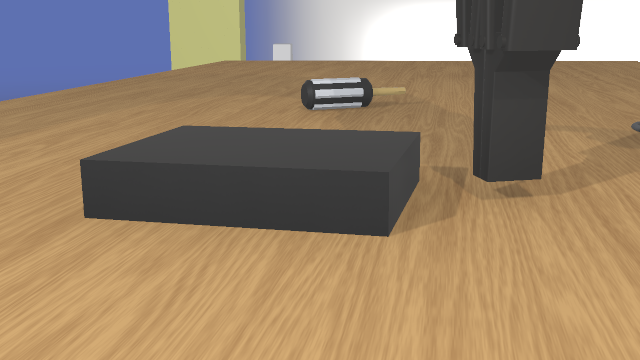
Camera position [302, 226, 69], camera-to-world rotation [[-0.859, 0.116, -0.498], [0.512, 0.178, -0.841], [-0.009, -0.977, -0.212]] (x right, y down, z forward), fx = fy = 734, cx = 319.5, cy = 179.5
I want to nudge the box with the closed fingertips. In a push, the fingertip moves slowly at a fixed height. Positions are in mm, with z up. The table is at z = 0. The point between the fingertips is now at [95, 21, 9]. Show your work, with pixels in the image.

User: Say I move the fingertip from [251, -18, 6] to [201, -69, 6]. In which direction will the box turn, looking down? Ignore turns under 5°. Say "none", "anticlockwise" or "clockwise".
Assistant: Center of mass: [267, 171]
Path: [77, 216] to [170, 173]
Looking along the push, its line passes 46 mm left of the center of mass.
Pushing on the left turns it clockwise.
Answer: clockwise
